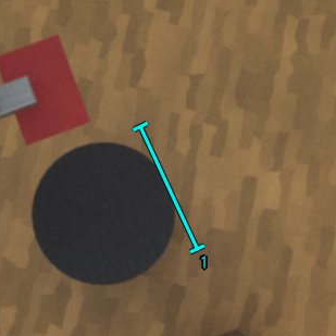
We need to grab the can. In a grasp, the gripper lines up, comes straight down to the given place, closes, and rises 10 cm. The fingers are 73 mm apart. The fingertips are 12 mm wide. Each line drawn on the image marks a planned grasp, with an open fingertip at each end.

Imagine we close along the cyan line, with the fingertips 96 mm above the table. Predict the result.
It slips out as the fingers close.
